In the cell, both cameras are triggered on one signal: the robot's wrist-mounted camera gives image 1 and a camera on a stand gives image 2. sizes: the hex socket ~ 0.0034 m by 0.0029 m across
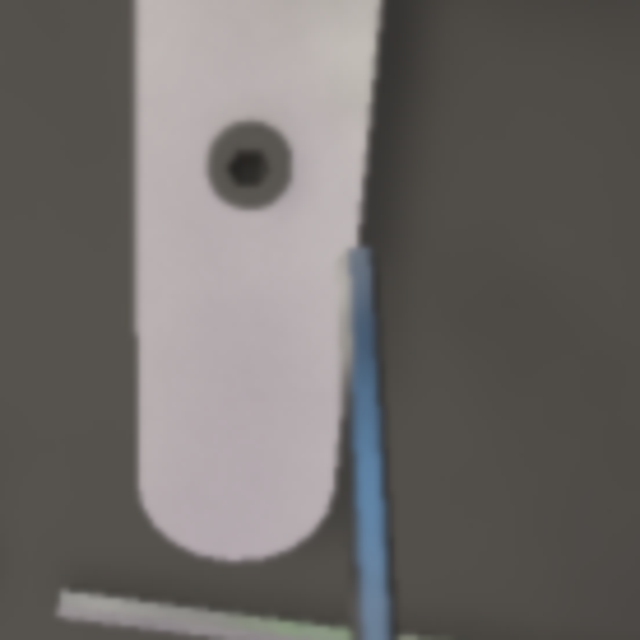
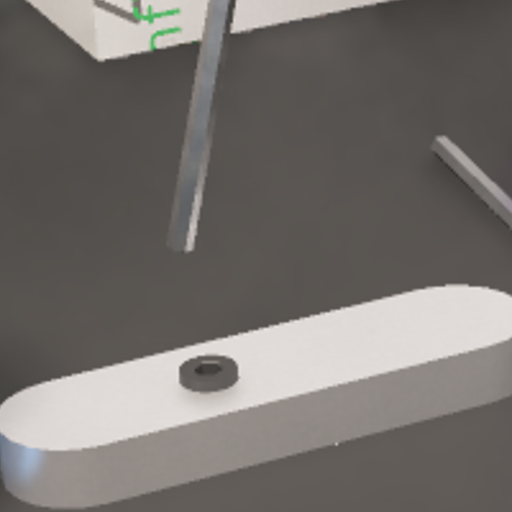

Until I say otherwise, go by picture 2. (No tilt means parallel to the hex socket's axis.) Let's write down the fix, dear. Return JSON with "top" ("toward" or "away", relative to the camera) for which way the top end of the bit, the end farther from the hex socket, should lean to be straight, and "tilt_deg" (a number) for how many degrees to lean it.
{"top": "toward", "tilt_deg": 6}

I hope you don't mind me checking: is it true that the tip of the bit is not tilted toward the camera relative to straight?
No

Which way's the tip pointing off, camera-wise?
Toward the camera.

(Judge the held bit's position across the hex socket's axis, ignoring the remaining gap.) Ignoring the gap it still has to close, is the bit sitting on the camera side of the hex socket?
No

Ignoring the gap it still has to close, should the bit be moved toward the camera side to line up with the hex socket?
Yes

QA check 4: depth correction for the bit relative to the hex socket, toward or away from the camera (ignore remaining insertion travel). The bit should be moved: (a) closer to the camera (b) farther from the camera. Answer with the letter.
a

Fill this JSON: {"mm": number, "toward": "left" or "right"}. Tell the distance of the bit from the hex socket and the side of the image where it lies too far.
{"mm": 2.2, "toward": "left"}

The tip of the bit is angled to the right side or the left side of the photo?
It is angled to the left side.
